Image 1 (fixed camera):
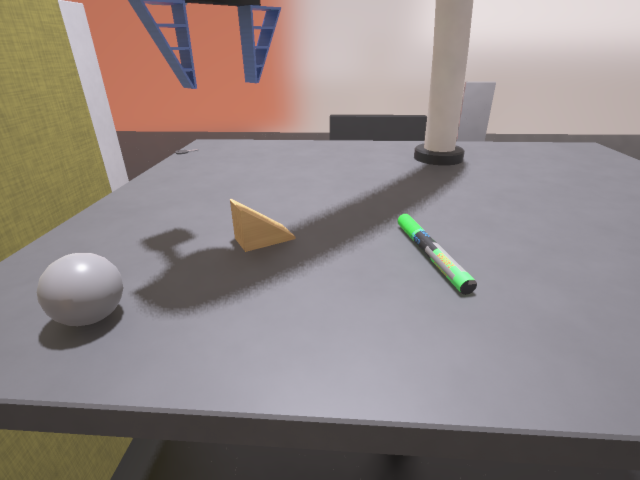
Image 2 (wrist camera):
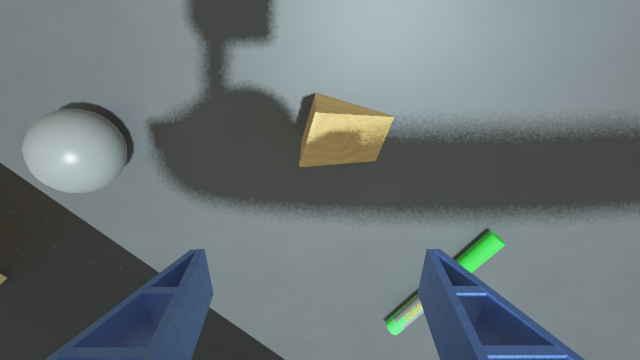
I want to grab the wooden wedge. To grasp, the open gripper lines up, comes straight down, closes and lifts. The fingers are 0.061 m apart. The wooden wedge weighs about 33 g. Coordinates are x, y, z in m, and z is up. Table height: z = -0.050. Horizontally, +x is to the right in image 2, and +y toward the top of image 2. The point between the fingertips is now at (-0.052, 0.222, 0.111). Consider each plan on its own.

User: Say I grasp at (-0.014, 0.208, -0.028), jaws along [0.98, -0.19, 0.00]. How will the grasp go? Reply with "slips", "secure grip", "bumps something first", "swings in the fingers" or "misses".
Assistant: bumps something first

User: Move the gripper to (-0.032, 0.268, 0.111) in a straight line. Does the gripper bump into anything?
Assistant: No.

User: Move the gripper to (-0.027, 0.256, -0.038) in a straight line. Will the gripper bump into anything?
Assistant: No

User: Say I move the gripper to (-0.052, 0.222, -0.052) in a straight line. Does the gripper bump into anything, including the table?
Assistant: Yes
